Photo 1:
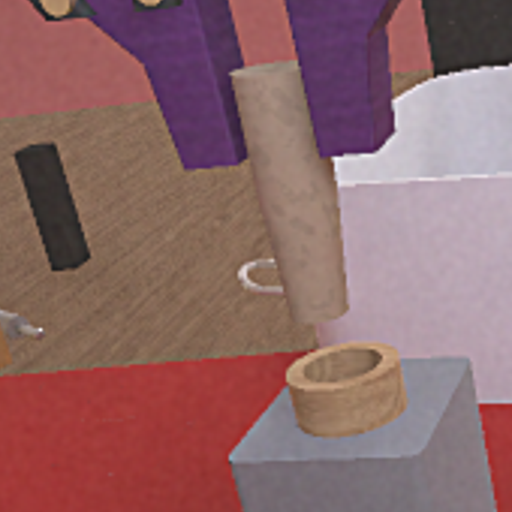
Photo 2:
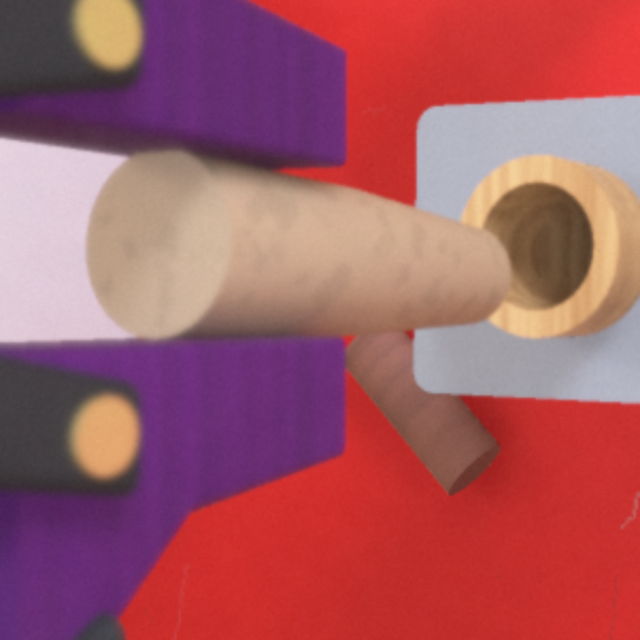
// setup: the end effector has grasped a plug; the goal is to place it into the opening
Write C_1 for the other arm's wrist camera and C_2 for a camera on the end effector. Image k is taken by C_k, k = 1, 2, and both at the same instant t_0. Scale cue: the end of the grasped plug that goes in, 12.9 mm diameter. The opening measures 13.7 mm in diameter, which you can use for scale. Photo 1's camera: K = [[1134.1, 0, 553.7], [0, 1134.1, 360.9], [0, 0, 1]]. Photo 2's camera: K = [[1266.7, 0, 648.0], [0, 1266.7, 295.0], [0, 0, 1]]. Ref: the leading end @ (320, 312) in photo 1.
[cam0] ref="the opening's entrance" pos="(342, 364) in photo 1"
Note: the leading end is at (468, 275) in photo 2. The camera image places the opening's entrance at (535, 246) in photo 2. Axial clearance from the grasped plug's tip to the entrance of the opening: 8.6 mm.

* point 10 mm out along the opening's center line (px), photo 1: (330, 310)
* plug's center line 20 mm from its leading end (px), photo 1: (299, 199)
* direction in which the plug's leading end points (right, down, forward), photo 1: [0.09, 0.91, 0.40]
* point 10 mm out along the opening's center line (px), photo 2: (487, 241)
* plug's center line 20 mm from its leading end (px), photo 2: (343, 262)
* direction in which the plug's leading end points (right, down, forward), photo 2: [0.41, 0.04, 0.91]
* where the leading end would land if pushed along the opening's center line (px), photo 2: (509, 277)
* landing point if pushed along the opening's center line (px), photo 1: (330, 358)
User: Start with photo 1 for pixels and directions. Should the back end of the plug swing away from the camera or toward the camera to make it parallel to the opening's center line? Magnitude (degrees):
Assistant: 0°
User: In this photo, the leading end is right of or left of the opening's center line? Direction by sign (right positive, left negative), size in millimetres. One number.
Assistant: -1.8
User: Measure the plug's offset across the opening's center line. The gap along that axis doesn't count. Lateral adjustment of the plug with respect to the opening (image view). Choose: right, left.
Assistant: Right
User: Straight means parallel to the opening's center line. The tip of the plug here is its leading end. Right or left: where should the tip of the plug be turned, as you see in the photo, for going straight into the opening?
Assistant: right
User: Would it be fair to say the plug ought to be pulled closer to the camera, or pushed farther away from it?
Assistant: pulled
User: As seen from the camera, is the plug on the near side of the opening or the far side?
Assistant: far
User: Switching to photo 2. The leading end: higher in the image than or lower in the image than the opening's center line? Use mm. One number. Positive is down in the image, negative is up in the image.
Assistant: +3.5
